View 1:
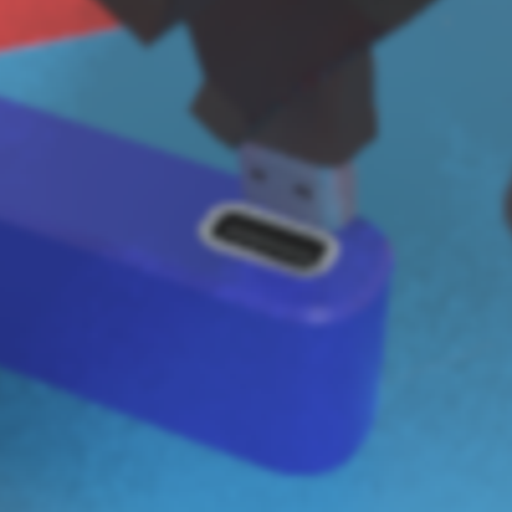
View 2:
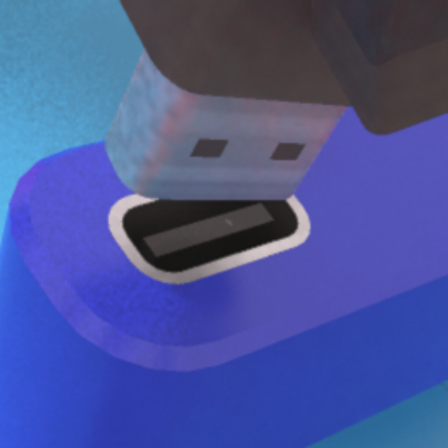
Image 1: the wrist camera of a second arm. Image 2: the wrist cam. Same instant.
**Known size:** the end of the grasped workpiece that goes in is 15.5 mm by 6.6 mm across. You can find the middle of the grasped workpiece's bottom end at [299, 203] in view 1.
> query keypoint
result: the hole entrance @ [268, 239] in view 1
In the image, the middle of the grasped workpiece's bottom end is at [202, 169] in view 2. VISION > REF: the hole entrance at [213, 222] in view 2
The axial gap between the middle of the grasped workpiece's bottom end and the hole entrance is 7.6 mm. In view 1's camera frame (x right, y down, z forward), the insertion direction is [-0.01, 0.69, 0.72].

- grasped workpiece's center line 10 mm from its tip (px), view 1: [293, 138]
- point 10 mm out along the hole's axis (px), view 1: [271, 180]
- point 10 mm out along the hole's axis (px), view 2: [252, 134]
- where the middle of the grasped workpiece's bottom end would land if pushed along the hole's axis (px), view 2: [176, 235]
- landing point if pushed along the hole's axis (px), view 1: [296, 248]
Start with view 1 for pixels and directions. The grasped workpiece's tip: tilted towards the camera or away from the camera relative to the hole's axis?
towards
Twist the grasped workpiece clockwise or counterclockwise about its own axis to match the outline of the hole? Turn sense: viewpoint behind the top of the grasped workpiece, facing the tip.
counterclockwise
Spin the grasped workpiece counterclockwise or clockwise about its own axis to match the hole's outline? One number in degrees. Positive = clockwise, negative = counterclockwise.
-11
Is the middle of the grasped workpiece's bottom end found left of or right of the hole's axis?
right
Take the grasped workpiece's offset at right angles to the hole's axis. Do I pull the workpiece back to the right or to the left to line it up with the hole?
left
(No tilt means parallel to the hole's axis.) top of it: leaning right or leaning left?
left
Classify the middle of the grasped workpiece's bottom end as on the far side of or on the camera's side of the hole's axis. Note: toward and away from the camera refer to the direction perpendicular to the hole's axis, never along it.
camera's side
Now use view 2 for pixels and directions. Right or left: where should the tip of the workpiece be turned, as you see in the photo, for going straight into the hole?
right
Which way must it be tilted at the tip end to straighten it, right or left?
right
